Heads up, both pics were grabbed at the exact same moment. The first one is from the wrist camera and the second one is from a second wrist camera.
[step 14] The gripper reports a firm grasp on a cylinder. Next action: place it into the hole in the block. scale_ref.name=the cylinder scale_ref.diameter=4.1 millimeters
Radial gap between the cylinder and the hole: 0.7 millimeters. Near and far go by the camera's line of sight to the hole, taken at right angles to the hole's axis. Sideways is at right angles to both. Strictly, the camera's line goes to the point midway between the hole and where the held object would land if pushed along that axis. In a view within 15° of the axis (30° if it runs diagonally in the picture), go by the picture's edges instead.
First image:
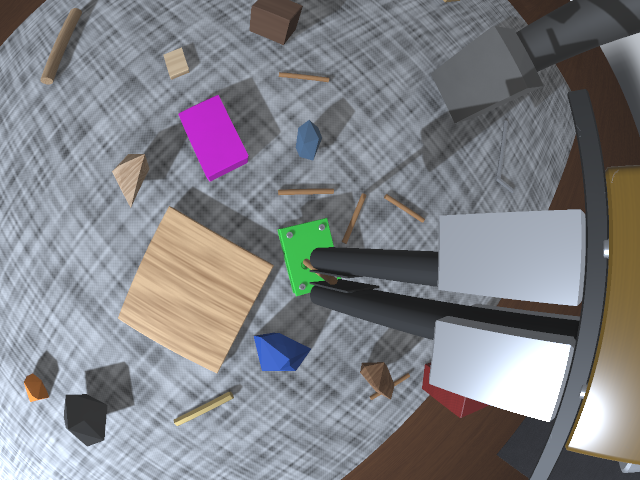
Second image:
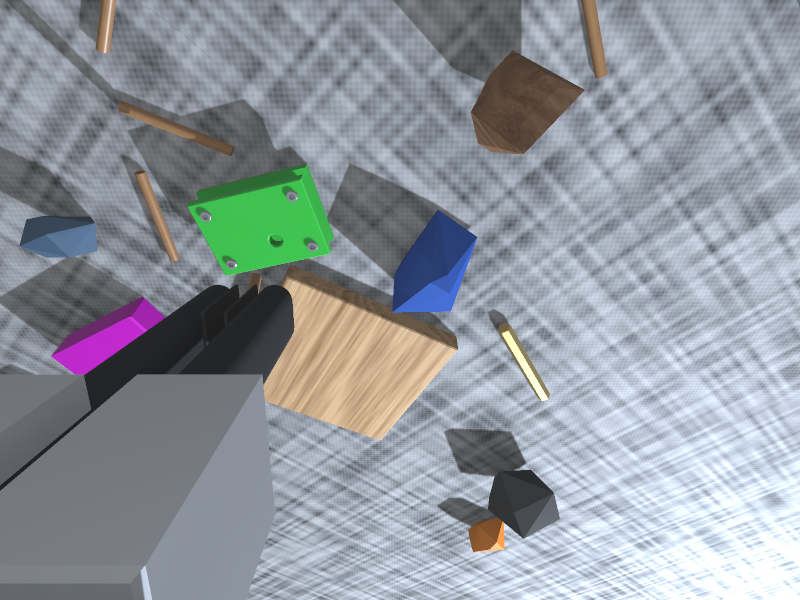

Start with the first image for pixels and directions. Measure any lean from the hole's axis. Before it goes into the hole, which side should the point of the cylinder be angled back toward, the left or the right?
It should be angled back toward the right.
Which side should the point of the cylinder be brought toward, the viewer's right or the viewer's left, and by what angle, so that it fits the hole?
The viewer's right, 7°
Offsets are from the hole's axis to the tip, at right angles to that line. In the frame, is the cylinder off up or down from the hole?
up
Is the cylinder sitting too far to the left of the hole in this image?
Yes
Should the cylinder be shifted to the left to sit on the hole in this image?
No
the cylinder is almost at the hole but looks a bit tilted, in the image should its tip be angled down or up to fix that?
its tip should be angled down.
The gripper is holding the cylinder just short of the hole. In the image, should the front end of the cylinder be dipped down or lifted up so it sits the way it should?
down
